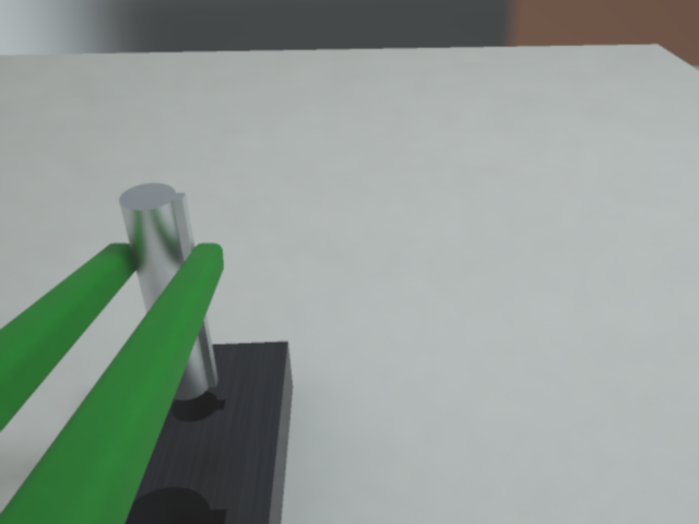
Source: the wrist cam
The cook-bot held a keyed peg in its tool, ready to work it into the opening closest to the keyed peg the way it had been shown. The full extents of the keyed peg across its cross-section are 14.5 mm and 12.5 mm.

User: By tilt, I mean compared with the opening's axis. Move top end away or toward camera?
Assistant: away
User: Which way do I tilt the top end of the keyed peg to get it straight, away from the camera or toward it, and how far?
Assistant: Away from the camera, 7 degrees
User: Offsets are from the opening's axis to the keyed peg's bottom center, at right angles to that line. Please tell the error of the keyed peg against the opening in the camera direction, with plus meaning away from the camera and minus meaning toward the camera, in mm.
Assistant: -8 mm
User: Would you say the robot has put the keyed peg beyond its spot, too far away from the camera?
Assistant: No
